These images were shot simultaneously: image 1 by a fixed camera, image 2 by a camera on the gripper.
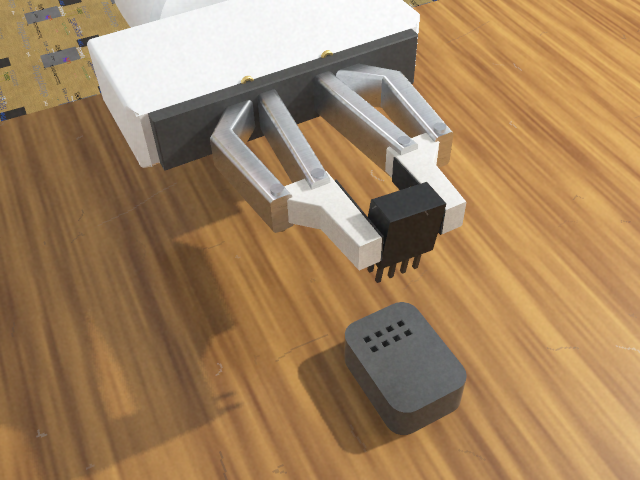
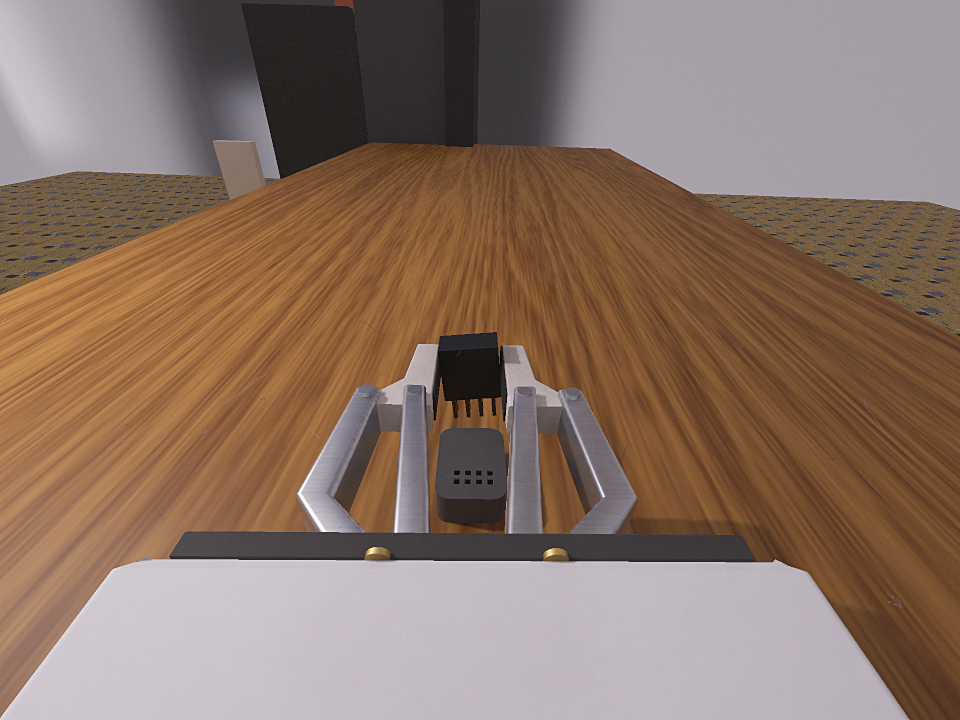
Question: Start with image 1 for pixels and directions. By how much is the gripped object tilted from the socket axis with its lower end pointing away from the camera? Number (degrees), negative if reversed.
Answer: -2
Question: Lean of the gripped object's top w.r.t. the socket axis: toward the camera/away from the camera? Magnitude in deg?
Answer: away, 2°
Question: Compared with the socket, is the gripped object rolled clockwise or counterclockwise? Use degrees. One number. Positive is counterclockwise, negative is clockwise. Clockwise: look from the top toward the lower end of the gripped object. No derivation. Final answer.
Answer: 0
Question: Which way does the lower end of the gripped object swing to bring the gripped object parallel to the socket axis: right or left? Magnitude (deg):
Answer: right, 6°
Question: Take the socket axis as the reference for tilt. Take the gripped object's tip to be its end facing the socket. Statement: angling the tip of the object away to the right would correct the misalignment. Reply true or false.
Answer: true
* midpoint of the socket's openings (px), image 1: [387, 335]
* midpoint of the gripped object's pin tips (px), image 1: [392, 268]
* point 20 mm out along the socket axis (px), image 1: [390, 304]
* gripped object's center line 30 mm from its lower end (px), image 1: [407, 206]
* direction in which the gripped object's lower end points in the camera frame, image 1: [-0.09, 0.68, 0.72]
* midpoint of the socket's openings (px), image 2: [473, 477]
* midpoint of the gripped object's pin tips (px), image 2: [475, 411]
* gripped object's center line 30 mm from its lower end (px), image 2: [468, 346]
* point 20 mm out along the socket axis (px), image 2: [474, 445]
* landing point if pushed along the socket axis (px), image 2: [473, 477]
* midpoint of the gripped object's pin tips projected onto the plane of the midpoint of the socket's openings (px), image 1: [387, 334]
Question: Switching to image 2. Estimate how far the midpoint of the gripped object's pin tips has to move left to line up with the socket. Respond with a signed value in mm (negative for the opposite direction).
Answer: 0
